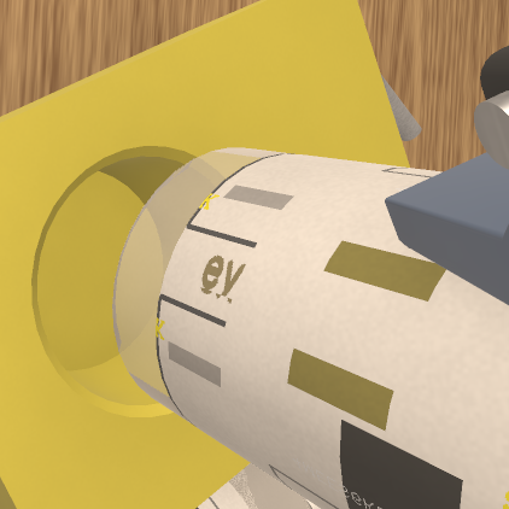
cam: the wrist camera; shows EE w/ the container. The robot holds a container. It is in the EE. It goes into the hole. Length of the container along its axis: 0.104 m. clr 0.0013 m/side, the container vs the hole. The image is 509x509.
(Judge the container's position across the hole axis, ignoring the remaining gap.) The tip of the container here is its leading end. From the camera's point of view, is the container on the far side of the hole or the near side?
The far side
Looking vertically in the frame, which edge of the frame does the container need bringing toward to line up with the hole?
The bottom edge
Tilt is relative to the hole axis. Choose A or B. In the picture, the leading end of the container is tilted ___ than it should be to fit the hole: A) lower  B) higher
B
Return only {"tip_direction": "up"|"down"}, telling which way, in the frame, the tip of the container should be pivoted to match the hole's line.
{"tip_direction": "down"}
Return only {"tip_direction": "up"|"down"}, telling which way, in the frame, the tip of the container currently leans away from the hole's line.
{"tip_direction": "up"}
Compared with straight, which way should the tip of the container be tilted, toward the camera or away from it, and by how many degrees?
Away from the camera, 8°
